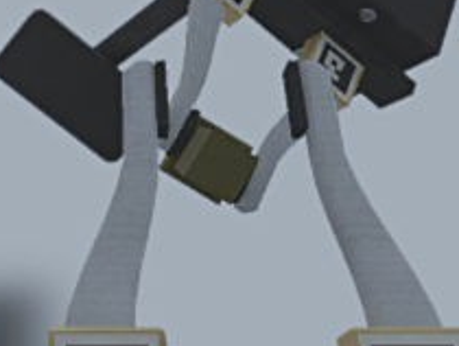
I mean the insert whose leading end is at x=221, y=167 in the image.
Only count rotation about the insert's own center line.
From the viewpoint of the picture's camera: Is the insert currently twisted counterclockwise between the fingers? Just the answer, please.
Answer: Yes
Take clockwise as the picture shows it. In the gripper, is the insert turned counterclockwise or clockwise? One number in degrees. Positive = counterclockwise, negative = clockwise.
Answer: 7
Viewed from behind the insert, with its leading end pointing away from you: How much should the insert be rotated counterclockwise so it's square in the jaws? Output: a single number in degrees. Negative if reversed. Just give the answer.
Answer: 7
